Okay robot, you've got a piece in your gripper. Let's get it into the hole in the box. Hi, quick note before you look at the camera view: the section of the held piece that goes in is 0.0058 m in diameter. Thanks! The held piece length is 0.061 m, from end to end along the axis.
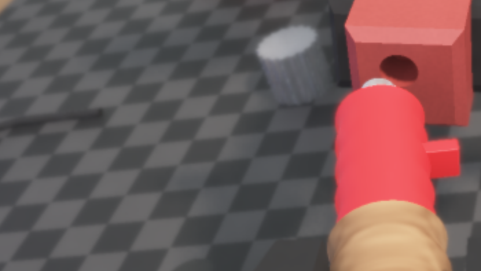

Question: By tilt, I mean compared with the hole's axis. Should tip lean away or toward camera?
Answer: toward
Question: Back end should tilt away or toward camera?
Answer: away
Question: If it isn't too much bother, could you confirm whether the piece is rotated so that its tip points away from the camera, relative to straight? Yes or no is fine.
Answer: Yes
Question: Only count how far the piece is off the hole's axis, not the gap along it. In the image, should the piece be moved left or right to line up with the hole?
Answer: Right
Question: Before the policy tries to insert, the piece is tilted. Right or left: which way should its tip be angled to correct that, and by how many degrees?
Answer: Right, 12 degrees
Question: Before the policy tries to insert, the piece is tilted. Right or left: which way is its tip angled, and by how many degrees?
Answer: Left, 12 degrees
